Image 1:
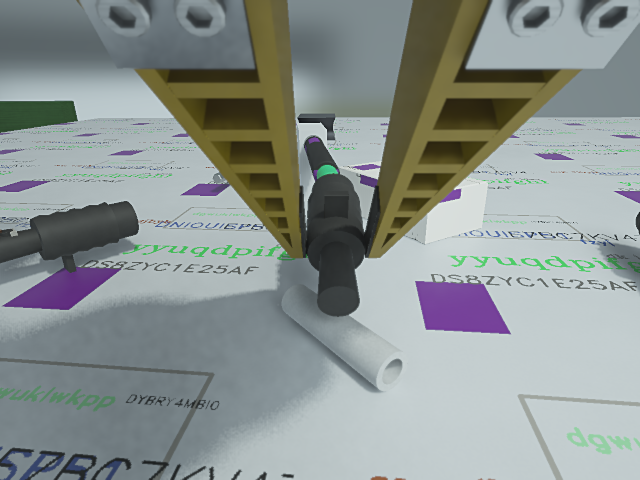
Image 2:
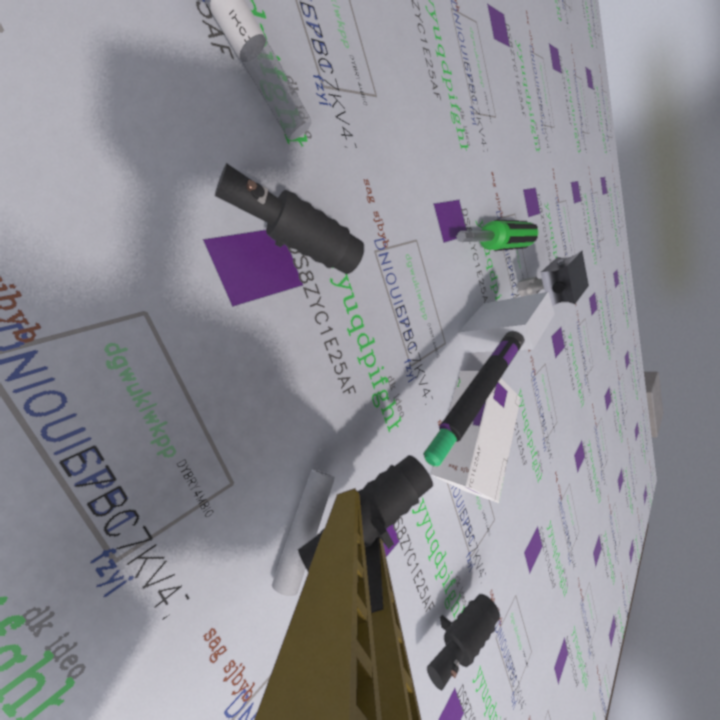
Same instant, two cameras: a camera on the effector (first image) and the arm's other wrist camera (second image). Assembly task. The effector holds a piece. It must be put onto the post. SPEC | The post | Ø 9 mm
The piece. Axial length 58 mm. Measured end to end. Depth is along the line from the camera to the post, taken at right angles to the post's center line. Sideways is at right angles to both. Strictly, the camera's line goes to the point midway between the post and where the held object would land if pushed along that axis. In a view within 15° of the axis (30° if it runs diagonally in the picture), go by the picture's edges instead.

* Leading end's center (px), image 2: (420, 470)
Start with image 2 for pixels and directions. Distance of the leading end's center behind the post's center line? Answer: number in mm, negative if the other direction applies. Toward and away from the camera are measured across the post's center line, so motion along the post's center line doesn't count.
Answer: 1
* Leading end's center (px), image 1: (333, 192)
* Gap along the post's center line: 6 mm
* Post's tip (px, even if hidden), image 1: (331, 184)
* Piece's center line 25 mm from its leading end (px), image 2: (375, 506)
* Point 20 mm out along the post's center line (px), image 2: (405, 497)
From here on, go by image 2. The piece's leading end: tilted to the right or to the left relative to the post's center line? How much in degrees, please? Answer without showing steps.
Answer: 14° right
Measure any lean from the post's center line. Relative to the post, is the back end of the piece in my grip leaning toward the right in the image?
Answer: No
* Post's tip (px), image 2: (429, 461)
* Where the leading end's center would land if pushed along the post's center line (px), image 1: (331, 188)
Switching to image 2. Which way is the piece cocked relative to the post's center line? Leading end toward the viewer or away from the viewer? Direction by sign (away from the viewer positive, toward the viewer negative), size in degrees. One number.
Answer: -7
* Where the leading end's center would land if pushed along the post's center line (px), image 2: (427, 460)
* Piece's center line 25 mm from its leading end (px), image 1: (334, 229)
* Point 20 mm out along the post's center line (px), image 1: (337, 198)
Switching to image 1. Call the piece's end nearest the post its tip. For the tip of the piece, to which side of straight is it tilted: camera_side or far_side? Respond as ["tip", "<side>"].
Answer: ["tip", "camera_side"]
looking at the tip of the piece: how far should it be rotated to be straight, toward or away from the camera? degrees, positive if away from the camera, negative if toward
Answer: +12°
